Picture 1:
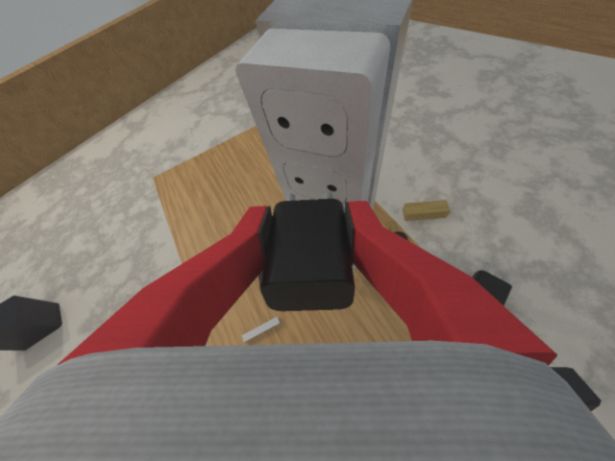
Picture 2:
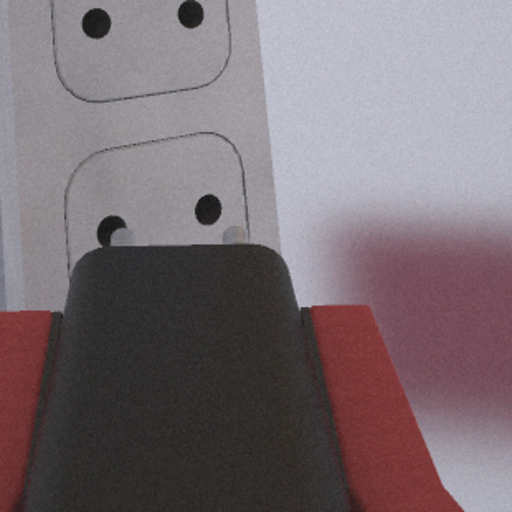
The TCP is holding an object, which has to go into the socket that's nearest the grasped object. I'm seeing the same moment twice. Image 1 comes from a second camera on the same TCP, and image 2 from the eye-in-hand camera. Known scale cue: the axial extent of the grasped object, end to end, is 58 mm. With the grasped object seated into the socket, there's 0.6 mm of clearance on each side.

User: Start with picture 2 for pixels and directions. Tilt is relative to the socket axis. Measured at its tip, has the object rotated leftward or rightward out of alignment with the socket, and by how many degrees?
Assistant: Rightward, 21°
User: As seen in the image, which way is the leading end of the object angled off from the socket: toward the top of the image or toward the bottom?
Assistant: top
